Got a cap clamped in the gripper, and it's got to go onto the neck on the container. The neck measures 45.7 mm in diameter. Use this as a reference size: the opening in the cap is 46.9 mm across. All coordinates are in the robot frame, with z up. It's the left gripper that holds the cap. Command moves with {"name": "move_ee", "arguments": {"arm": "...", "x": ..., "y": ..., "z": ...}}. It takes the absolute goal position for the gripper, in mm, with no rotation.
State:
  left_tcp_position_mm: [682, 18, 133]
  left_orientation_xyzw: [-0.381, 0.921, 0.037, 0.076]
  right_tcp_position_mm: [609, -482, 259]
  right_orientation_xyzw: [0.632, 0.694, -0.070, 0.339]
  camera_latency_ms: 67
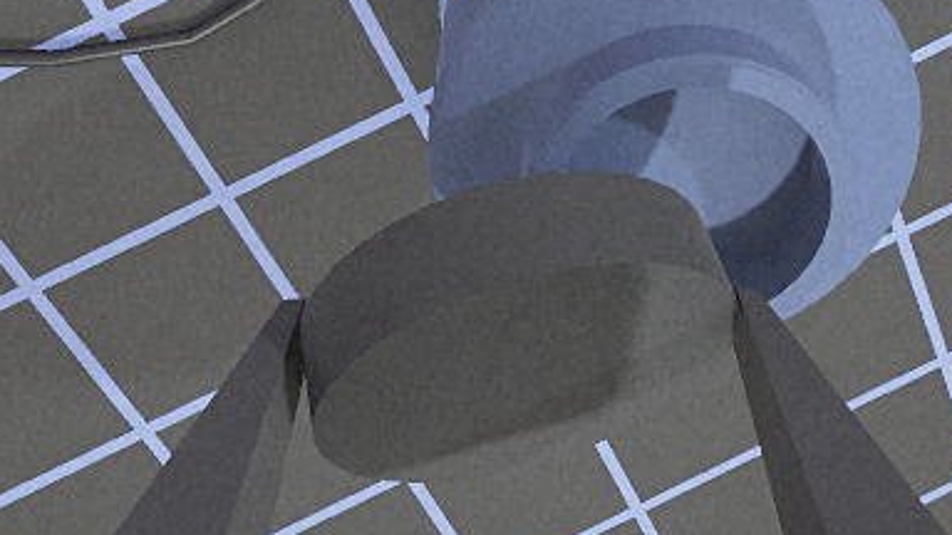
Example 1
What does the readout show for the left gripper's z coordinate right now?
133 mm
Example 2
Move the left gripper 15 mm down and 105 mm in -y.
{"name": "move_ee", "arguments": {"arm": "left", "x": 682, "y": -87, "z": 118}}
